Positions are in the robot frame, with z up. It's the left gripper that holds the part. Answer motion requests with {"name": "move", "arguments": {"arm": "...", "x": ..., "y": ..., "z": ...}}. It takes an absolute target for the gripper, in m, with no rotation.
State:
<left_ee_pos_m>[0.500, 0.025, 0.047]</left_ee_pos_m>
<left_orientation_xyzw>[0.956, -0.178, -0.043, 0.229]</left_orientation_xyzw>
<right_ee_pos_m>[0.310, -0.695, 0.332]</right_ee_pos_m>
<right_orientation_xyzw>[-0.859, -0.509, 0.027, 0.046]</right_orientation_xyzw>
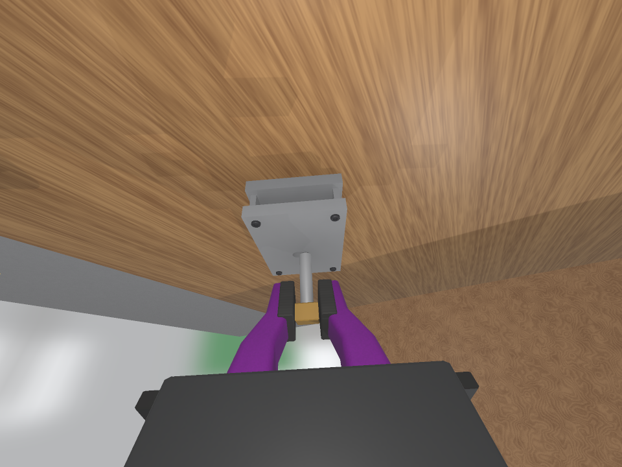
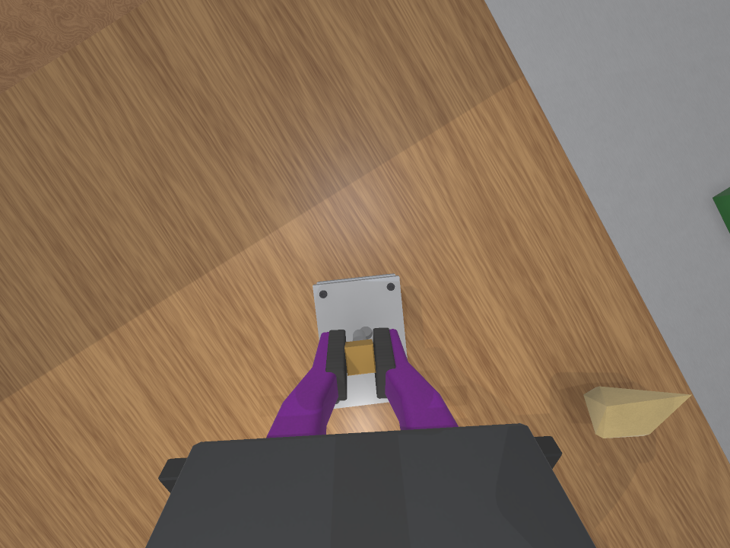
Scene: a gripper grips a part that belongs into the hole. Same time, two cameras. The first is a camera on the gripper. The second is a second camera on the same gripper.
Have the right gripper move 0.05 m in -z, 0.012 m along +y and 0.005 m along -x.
{"name": "move", "arguments": {"arm": "right", "x": 0.305, "y": -0.683, "z": 0.282}}
